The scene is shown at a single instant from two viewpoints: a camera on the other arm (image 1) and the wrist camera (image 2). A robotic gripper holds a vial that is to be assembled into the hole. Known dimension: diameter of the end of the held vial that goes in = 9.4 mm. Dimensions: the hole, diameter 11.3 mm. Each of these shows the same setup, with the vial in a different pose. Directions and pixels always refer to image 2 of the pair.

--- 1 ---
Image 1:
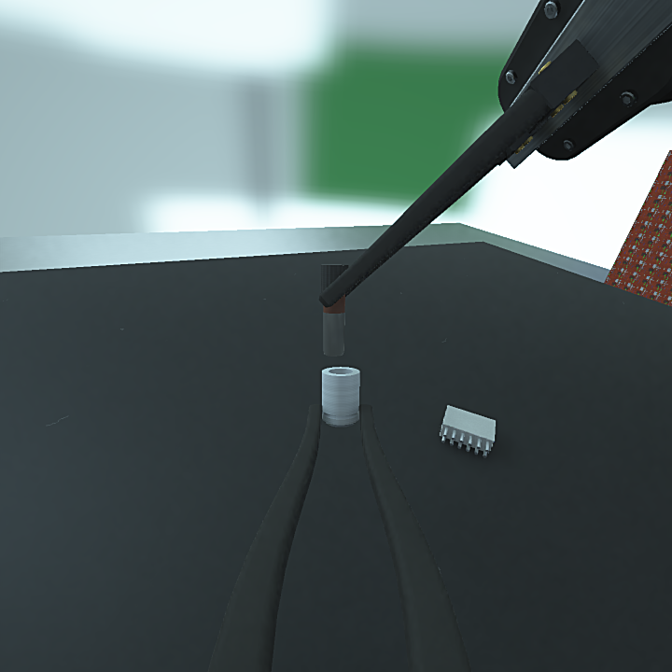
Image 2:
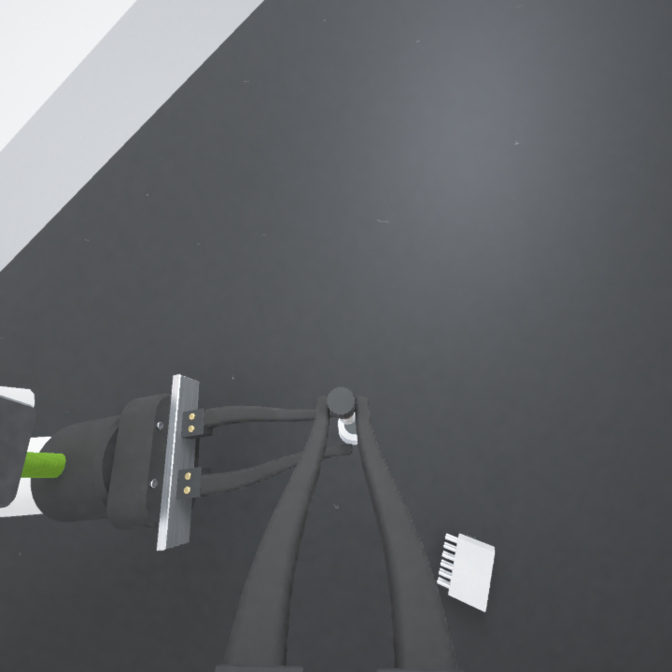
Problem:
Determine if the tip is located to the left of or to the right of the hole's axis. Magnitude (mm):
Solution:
4 mm left

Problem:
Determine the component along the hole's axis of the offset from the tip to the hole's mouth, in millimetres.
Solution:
9

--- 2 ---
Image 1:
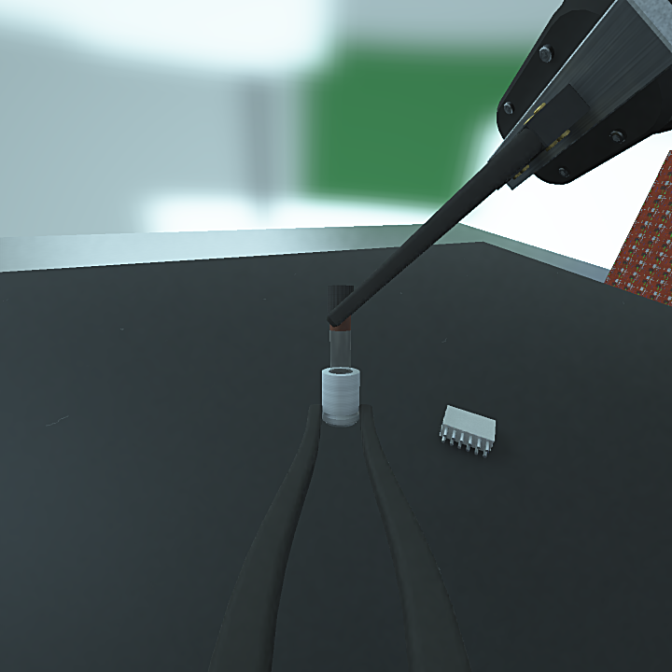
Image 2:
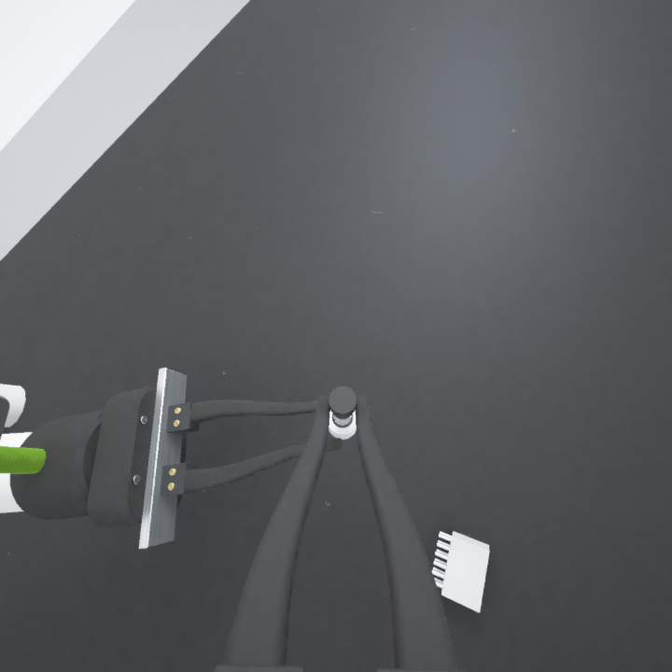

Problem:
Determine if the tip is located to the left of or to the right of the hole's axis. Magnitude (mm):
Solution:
0 mm

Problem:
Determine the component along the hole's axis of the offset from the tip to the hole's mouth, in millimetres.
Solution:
0

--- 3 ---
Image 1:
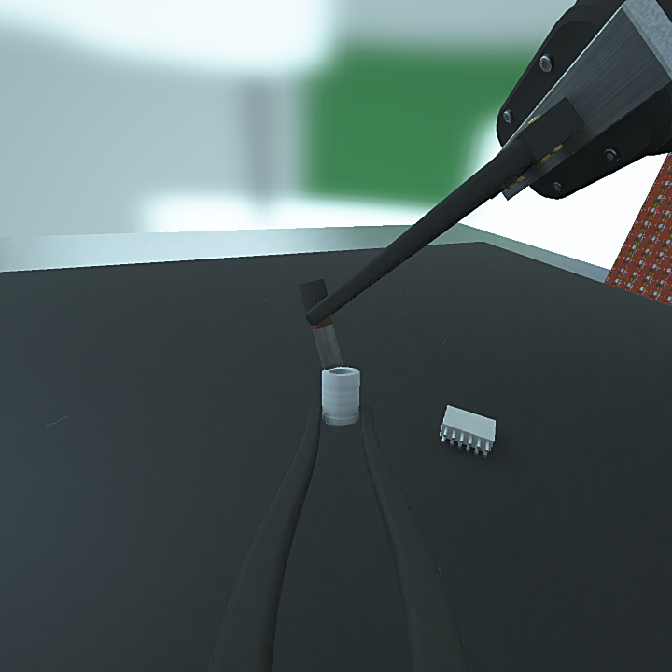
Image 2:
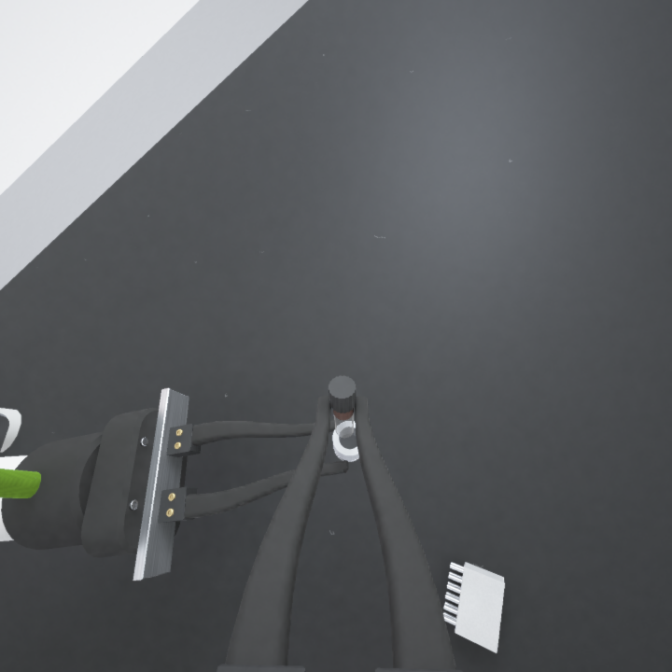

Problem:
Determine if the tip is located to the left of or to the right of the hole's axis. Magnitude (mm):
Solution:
3 mm left

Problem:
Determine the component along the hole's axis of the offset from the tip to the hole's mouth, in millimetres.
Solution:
3
